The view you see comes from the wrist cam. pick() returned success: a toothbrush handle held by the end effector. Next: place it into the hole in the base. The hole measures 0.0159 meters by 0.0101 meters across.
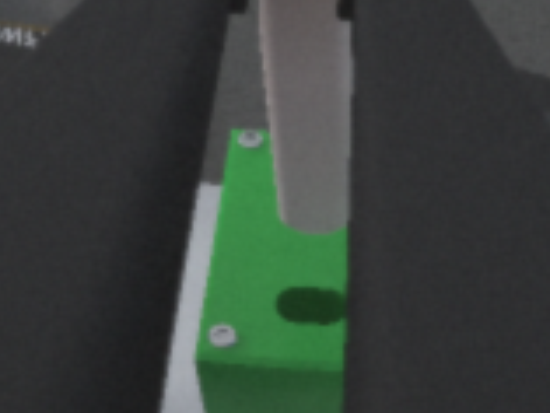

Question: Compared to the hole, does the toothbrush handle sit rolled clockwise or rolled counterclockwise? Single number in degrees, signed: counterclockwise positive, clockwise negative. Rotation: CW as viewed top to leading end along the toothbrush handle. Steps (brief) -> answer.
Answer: Across its leading end, its midline runs from (295, 223) to (339, 223)
Matched to the hole, that would run from (295, 223) to (339, 224)
So it's rolled about 1° counterclockwise
Final answer: 1

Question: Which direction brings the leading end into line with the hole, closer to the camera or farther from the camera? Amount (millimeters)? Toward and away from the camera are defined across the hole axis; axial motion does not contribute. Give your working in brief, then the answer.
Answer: Leading end at (317, 223), hole at (311, 305)
Gap along the axis ≈ 26.4 mm
Pushed straight in, it lands at (314, 287)
Its miss has a component of 18.1 px farther from the camera
Scale that way ≈ 3.6 px/mm
Offset = 18.1 / 3.6 = 5.0 mm
Final answer: Closer, 5.0 mm

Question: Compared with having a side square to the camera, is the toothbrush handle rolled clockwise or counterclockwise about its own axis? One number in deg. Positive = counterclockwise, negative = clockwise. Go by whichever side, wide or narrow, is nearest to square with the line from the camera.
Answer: -4

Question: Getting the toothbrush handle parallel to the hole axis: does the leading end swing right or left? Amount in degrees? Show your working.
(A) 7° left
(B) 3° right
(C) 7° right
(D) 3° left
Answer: Leading end at (317, 223)
50 mm back along its center line: (306, 51)
If it were straight, that would be at (324, 53)
The difference has a component of 18.4 px left
At about 6.05 px/mm, that's 18.4 / 6.05 = 3.0 mm
Its top leans asin(3.0 / 50) = 3° that way, so its leading end points right
Final answer: D

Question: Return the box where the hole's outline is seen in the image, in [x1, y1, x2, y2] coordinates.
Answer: [275, 286, 348, 324]

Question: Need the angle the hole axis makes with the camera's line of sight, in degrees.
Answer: 30°

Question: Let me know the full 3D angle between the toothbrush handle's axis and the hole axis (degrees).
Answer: 3°
